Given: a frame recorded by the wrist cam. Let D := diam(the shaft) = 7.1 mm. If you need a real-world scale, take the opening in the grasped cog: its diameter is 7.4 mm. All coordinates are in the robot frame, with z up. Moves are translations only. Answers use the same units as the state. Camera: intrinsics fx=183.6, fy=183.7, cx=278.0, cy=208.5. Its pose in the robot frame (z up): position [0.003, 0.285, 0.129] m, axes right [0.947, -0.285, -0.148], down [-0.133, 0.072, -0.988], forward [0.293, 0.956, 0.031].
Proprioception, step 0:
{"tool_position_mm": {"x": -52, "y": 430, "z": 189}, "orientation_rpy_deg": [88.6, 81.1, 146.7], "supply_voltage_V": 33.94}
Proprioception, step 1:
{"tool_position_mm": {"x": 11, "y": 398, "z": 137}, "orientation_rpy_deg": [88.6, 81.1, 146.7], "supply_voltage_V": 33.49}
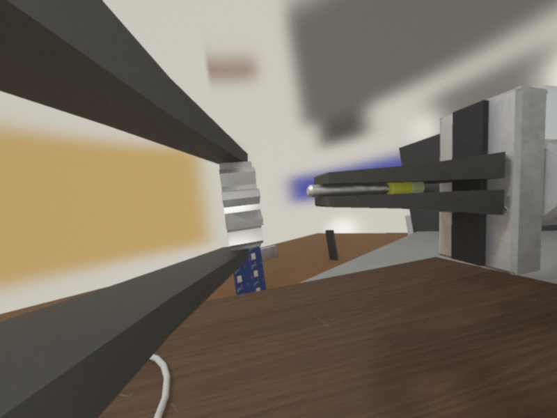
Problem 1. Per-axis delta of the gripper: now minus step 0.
{"x": 63, "y": -32, "z": -52}
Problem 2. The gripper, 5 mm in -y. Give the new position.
{"x": 11, "y": 393, "z": 137}
